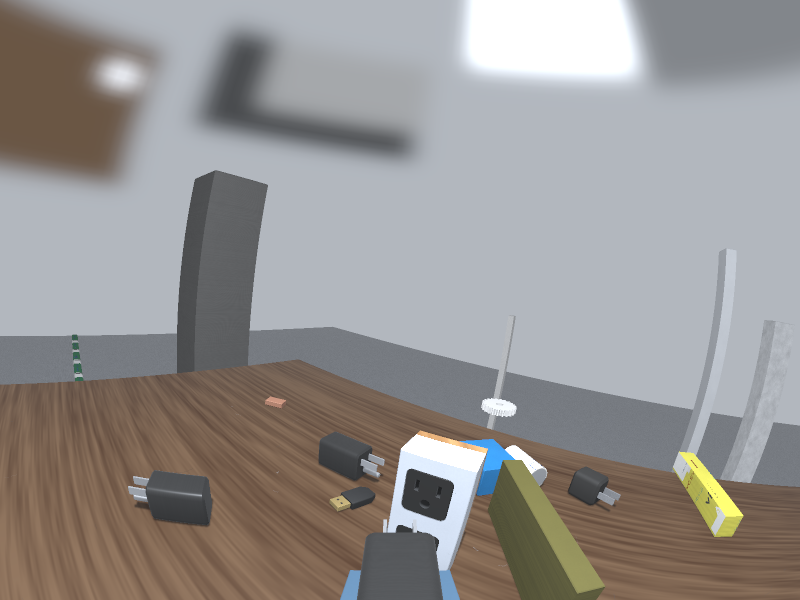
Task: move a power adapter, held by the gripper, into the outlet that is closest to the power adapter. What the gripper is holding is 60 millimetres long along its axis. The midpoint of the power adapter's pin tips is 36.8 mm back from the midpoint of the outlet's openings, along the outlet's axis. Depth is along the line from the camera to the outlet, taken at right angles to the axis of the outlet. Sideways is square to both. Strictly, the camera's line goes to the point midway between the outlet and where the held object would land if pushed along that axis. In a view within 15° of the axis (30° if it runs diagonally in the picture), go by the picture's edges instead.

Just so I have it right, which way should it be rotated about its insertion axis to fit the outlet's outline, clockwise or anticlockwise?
Clockwise
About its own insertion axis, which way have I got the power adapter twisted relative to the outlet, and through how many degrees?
Counterclockwise, through 8 degrees.
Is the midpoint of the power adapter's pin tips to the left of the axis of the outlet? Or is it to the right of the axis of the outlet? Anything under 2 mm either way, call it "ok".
ok
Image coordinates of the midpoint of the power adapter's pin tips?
(399, 532)
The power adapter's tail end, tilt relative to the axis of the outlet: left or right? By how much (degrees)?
right, 22 degrees
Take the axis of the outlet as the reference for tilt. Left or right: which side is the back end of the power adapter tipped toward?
Right
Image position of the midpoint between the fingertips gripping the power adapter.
(399, 580)
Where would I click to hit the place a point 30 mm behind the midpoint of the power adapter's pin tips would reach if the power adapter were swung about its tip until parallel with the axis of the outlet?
(367, 572)
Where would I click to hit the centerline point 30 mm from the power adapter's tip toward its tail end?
(399, 578)
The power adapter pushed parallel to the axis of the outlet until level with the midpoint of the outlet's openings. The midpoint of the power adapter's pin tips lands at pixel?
(428, 494)
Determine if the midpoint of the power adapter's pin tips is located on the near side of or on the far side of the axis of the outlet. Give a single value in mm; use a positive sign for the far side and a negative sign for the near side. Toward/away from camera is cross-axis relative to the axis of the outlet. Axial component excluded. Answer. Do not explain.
-2.1
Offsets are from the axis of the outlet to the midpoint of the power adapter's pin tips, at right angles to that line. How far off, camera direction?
2.1 mm too close to the camera.
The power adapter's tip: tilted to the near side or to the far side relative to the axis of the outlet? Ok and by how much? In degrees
far side, 12 degrees
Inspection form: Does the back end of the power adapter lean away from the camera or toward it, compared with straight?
The back end leans 12° toward the camera.
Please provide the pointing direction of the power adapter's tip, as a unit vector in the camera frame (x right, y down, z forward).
[0.00, 0.00, 1.00]
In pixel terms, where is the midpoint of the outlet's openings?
(426, 496)
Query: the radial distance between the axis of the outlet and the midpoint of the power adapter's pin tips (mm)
2.2 mm
